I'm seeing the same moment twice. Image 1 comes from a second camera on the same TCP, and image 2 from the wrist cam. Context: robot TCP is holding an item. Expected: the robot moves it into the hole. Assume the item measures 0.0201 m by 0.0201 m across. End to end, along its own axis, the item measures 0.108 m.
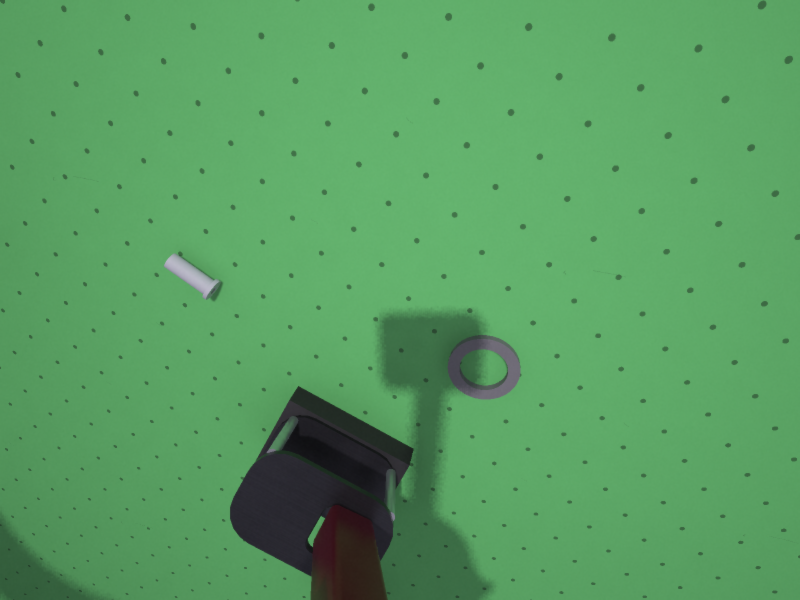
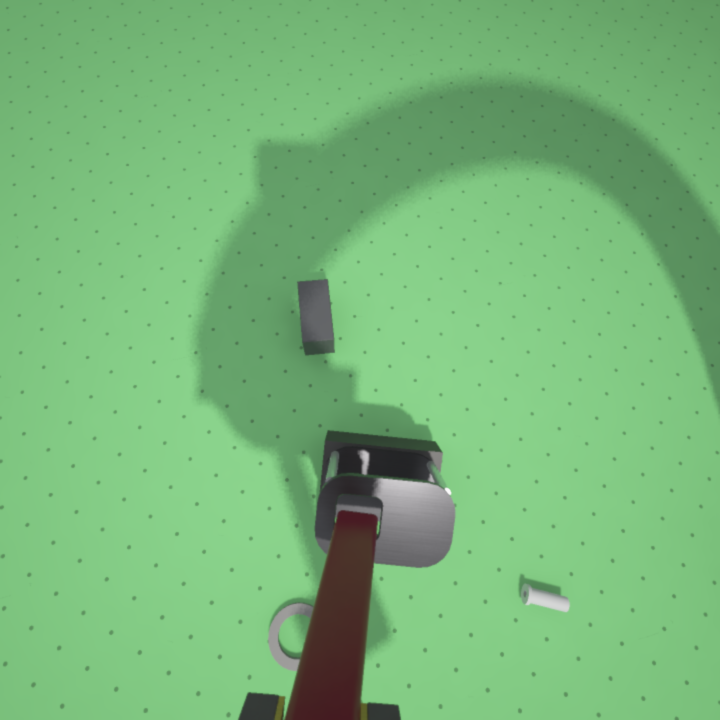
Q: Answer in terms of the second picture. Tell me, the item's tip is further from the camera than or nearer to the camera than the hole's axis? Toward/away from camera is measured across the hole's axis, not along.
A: further
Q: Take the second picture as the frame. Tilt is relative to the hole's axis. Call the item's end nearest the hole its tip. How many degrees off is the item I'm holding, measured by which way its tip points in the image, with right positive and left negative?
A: 6°
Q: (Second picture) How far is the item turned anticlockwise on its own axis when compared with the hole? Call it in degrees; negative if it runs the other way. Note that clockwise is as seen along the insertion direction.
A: 1
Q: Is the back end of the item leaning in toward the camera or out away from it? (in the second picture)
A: away
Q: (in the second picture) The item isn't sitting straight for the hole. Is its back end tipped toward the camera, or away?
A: Away
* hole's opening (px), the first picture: (338, 538)
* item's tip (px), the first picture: (343, 533)
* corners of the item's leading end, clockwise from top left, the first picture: (333, 502), (375, 522), (352, 565), (310, 545)
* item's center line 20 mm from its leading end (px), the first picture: (344, 558)
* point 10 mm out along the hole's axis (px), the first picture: (335, 551)
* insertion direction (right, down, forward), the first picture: [0.00, -0.09, 1.00]
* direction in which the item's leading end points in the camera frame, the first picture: [-0.14, -0.01, 0.99]
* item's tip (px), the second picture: (356, 530)
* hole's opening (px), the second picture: (358, 518)
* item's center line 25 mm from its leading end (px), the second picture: (350, 564)
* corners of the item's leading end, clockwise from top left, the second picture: (337, 509), (378, 514), (374, 550), (334, 545)
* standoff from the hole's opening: 3.5 mm
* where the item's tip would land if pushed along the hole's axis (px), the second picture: (356, 526)
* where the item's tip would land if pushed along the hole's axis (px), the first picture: (344, 529)
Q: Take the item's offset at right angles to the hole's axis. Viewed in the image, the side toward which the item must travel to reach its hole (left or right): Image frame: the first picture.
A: Left
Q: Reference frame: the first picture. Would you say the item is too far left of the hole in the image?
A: No
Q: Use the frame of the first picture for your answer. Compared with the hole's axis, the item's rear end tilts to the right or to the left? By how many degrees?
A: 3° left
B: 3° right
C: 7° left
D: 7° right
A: D
